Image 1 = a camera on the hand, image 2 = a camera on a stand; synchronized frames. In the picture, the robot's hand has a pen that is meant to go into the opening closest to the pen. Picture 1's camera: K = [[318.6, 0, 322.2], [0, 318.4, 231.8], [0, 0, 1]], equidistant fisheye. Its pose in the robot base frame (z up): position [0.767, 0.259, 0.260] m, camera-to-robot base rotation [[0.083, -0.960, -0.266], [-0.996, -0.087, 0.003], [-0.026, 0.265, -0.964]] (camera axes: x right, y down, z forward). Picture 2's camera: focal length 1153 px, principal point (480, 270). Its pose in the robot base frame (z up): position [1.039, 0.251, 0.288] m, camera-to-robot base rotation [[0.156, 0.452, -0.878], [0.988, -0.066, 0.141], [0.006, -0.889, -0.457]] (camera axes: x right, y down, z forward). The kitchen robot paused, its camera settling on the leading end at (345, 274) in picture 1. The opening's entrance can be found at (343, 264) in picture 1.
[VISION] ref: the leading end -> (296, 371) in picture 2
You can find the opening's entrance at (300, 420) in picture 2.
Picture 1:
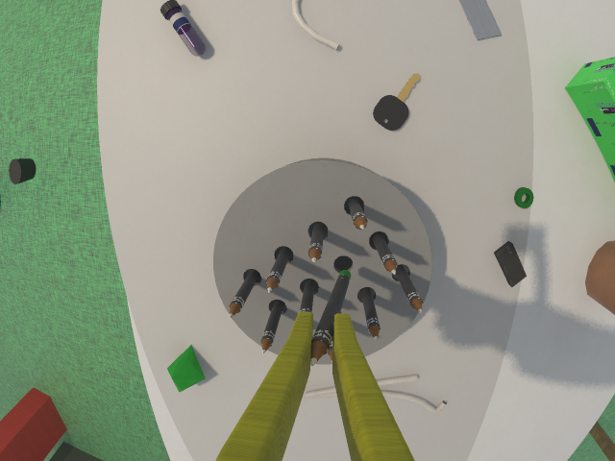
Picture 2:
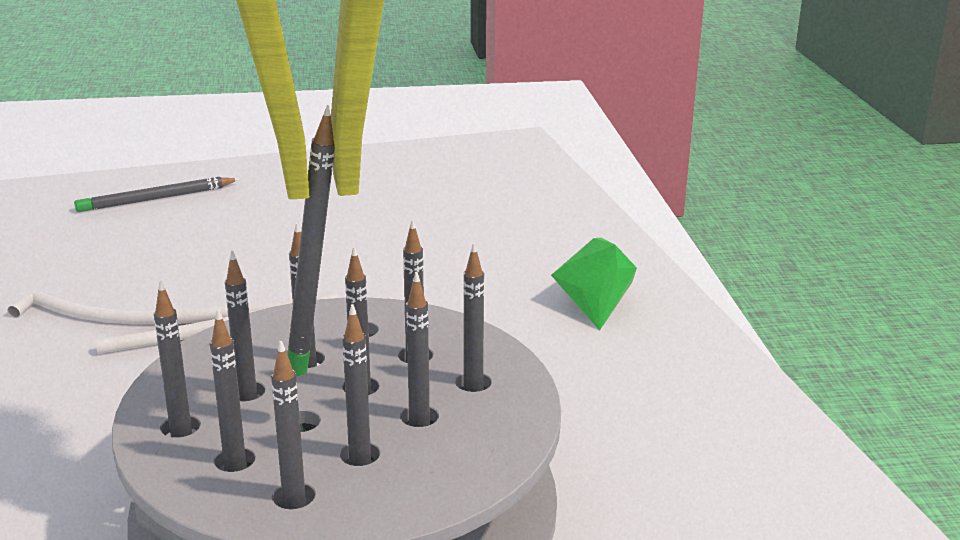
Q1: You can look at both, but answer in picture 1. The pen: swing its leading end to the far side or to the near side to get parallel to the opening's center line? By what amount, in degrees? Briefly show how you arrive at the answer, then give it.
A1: Leading end at (345, 274)
50 mm back along its center line: (333, 307)
If it were straight, that would be at (349, 313)
The difference has a component of 7.1 px to the near side
At about 1.72 px/mm, that's 7.1 / 1.72 = 4.1 mm
Its back end leans asin(4.1 / 50) = 5° that way, so its leading end points to the far side
So: 5° to the near side
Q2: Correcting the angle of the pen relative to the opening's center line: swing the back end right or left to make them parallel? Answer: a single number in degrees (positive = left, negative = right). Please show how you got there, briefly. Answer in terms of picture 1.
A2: Leading end at (345, 274)
50 mm back along its center line: (333, 307)
If it were straight, that would be at (349, 313)
The difference has a component of 14.7 px left
At about 1.99 px/mm, that's 14.7 / 1.99 = 7.4 mm
Its back end leans asin(7.4 / 50) = 9° that way, so its leading end points right
So: -9
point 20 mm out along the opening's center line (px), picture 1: (344, 275)
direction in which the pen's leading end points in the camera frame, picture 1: [0.18, -0.20, 0.96]
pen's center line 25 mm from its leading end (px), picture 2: (303, 311)
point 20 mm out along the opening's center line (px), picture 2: (297, 374)
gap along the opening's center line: 22.0 mm
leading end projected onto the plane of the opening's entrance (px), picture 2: (300, 423)
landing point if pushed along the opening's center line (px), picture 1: (344, 262)
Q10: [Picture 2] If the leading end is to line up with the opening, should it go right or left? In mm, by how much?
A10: 0.2 mm right
